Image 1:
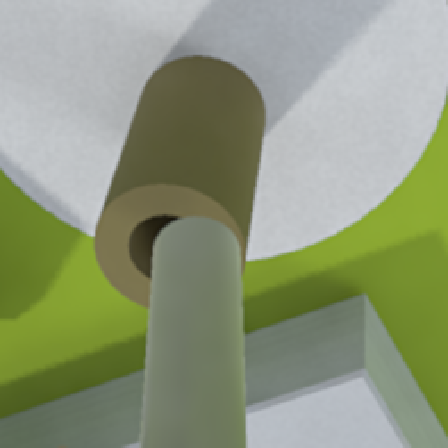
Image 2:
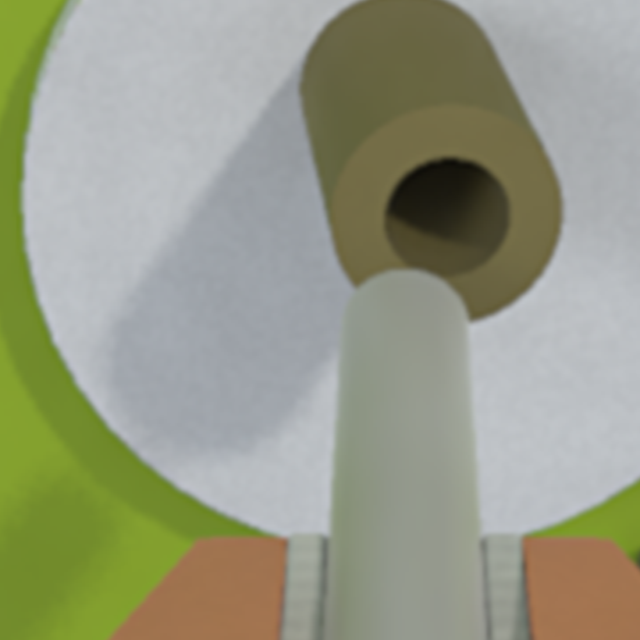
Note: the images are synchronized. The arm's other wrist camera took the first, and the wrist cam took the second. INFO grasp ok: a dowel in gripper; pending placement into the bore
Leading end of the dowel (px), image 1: [196, 253]
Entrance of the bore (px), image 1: [169, 250]
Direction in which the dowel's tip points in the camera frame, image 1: [0.04, -0.36, 0.93]
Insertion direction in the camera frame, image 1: [0.15, -0.36, 0.92]
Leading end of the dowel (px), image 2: [404, 329]
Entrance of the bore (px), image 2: [447, 217]
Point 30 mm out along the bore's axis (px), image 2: [518, 413]
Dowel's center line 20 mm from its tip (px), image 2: [404, 475]
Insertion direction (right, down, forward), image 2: [-0.11, -0.24, 0.96]
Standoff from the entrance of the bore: 6.7 mm
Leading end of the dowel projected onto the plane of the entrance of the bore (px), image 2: [393, 288]
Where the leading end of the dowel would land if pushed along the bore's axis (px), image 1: [205, 212]

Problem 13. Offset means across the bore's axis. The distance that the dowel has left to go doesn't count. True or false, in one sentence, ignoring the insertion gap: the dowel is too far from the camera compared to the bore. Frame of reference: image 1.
False, it is not too far from the camera.

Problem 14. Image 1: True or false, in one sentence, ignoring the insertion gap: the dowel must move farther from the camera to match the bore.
True, it must move farther from the camera.

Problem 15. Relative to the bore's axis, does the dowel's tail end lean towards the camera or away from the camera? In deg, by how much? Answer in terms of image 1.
2° towards

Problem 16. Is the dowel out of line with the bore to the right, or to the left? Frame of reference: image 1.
right

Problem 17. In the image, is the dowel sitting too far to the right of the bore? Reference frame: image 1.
Yes

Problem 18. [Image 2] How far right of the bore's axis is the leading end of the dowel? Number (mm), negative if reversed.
-4.9

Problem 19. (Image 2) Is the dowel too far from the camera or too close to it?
Too far from the camera, by 3.7 mm.

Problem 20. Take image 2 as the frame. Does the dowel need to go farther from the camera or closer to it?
Closer to the camera, by 3.7 mm.
